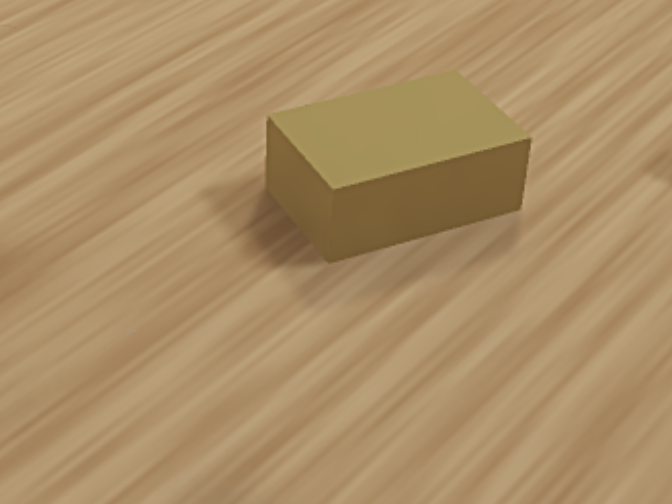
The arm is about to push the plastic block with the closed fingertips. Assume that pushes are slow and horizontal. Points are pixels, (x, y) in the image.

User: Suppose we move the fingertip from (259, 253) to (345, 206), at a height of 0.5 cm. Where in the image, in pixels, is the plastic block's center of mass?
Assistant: (395, 162)

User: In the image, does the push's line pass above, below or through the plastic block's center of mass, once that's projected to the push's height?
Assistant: Through it

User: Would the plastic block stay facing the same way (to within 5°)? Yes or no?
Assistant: Yes
